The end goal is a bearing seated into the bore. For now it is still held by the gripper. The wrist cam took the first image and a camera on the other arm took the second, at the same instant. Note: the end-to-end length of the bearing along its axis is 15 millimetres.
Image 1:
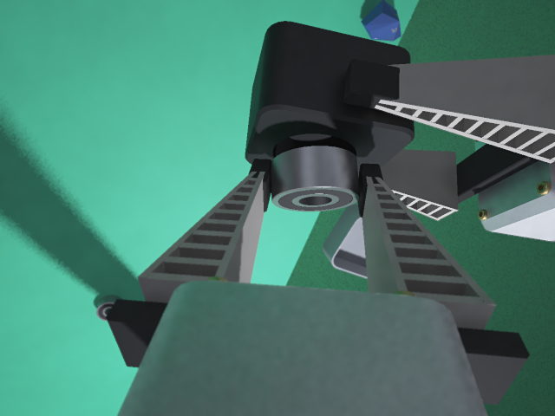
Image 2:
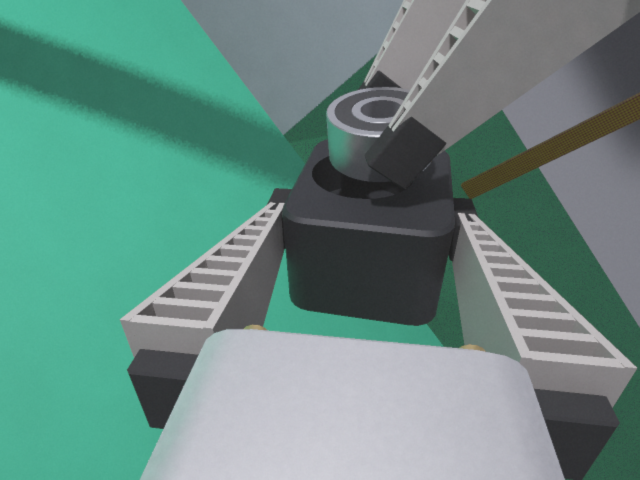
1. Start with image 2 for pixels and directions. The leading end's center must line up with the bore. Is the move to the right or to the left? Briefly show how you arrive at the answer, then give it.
Leading end at (380, 153), bore at (362, 172)
Gap along the axis ≈ 6.7 mm
Pushed straight in, it lands at (379, 171)
Its miss has a component of 16.0 px to the right
Scale that way ≈ 3.01 px/mm
Offset = 16.0 / 3.01 = 5.3 mm
Final answer: left
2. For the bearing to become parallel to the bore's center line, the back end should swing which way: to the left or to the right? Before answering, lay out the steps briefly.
Leading end at (380, 153)
10 mm back along its center line: (381, 124)
If it were straight, that would be at (382, 123)
The difference has a component of 1.5 px to the left
At about 3.25 px/mm, that's 1.5 / 3.25 = 0.5 mm
Its back end leans asin(0.5 / 10) = 3° that way, so its leading end points to the right
Final answer: right
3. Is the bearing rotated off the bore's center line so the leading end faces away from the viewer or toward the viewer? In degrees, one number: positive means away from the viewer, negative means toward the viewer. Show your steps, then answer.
If it were straight, the bearing would be seen about 65° from end-on
It's seen about 60° from end-on
Its back end leans 65 - 60 = 5° toward the viewer, so its leading end points away from the viewer
Final answer: 5
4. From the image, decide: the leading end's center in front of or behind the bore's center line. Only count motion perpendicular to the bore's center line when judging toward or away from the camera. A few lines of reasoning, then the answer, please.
Image 2: leading end at (380, 153), bore at (362, 172)
Image 1: leading end at (313, 164), bore at (314, 155)
Let g be the gap along the axis, d the offset away from image 2's camera, and s the offset to the right in image 2
s ≈ 5.3 mm
In image 2 it looks 6.4 mm out along the axis: 0.89 g + 0.46 d - 0.01 s = 6.4
In image 1 it looks 0.0 mm across the axis (right is positive): -0.98 d + 0.2 s = 0.0
Solving: g = 6.7 mm, d = 1.1 mm
Final answer: behind
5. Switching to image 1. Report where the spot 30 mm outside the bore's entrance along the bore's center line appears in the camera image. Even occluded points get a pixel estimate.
(311, 225)
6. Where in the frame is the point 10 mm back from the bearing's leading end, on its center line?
(314, 188)
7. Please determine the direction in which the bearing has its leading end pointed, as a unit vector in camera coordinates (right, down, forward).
[-0.02, -0.97, 0.26]
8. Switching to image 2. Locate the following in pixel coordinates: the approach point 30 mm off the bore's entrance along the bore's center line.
(367, 79)
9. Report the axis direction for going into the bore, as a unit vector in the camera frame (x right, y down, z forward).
[0.02, 0.80, 0.60]
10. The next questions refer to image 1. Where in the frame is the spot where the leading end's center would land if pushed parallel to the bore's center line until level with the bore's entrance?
(314, 148)
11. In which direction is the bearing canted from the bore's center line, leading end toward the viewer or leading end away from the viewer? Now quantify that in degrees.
4 deg toward
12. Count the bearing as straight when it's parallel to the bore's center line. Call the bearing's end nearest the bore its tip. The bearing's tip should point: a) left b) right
b
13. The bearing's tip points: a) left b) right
a
